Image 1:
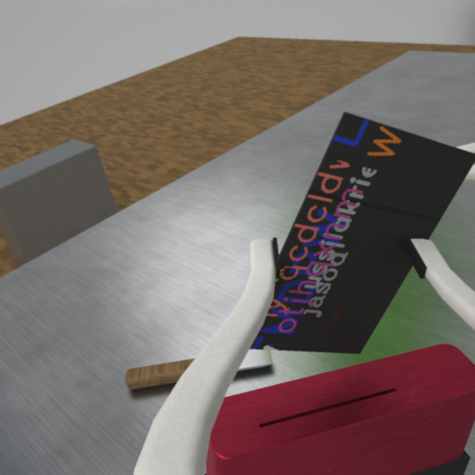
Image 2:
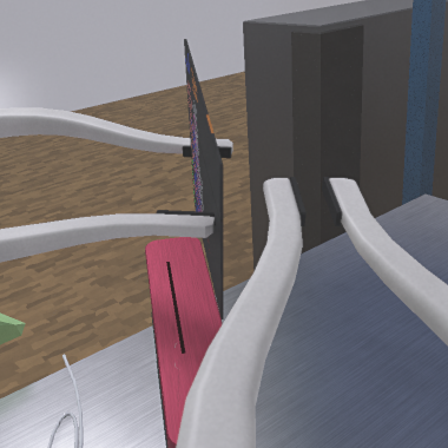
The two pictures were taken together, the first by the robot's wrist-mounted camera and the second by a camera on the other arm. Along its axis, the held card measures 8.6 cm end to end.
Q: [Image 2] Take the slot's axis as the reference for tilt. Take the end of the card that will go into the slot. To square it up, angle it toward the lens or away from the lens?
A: Toward the lens
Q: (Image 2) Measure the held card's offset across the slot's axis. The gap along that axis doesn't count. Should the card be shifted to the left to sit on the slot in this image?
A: Yes
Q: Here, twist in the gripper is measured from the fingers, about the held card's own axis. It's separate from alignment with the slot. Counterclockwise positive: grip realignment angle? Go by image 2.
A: -20°
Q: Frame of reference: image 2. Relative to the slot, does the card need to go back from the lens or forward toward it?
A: Forward toward the lens, 7 mm.
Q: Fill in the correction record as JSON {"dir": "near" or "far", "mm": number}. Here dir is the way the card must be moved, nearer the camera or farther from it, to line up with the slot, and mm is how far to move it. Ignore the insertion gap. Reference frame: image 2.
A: {"dir": "near", "mm": 7}
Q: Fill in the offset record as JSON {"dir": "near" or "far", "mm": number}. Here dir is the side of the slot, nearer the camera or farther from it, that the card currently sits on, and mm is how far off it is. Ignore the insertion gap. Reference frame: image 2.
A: {"dir": "far", "mm": 7}
